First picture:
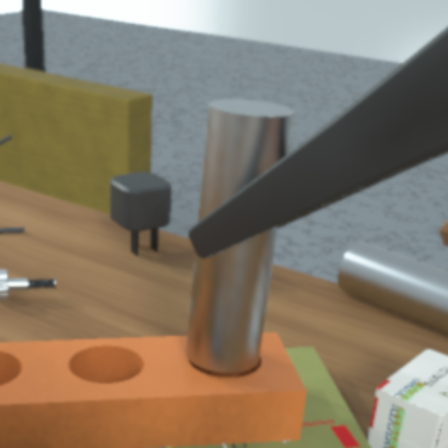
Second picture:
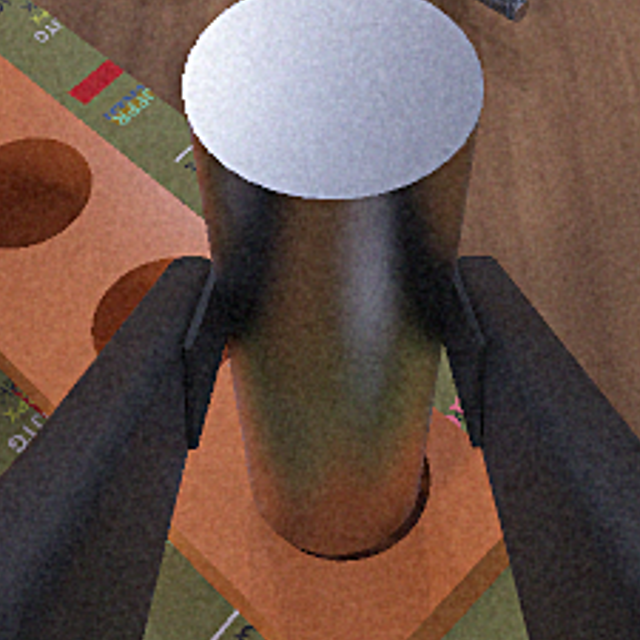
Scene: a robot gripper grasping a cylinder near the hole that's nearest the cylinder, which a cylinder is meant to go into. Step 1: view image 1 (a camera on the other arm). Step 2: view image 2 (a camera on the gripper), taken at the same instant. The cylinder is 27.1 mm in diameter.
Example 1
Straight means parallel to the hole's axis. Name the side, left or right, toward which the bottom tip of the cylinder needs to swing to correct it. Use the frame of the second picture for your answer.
right

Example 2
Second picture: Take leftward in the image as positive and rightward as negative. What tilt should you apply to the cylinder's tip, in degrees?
-4°

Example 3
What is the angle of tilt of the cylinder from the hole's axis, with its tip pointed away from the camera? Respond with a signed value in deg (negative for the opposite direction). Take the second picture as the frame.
1

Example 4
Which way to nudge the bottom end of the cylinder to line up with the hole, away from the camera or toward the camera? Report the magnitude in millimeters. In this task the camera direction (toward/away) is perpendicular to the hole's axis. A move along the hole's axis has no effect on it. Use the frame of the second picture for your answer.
toward, 0.5 mm
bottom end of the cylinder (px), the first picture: (222, 355)
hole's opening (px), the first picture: (224, 358)
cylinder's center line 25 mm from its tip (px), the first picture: (229, 292)
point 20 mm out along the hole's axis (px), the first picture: (228, 310)
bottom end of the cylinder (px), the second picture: (335, 471)
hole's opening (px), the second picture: (344, 478)
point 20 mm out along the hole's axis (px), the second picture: (336, 422)
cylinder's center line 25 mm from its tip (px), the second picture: (334, 399)
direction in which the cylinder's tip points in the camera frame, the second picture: [0.00, 0.54, 0.84]
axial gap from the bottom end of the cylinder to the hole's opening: 2.0 mm
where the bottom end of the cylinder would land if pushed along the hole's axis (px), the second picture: (335, 476)
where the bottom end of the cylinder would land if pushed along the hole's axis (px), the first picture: (222, 360)

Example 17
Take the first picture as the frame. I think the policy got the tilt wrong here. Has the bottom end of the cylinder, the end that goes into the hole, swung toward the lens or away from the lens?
toward

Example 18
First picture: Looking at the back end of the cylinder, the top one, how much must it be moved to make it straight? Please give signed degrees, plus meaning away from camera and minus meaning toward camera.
-3°

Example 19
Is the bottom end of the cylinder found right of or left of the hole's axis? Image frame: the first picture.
left

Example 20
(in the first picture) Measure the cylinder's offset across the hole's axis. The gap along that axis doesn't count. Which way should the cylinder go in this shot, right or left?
It should go right.
